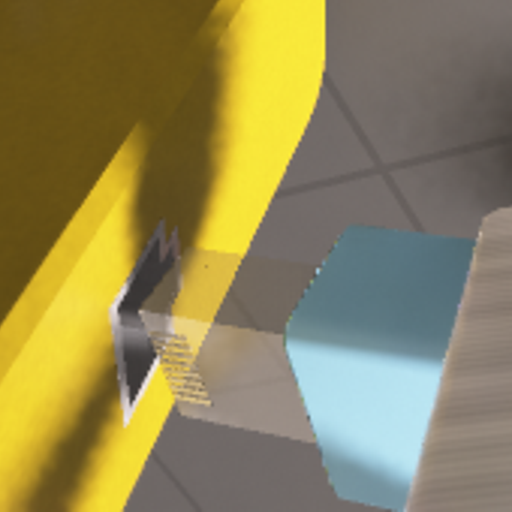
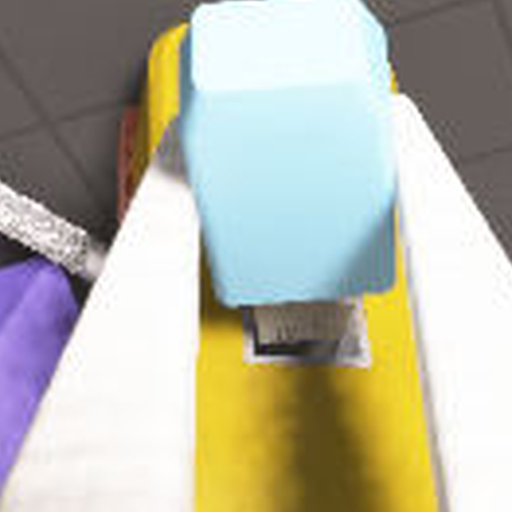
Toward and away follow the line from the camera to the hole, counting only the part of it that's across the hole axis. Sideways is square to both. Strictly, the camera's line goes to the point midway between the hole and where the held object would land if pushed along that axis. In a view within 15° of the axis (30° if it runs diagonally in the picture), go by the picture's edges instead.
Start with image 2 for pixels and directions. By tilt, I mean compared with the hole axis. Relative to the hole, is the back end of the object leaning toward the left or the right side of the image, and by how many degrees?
Toward the left side, 10.3 degrees
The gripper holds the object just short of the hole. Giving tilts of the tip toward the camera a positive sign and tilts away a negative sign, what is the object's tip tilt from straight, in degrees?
-14.4°
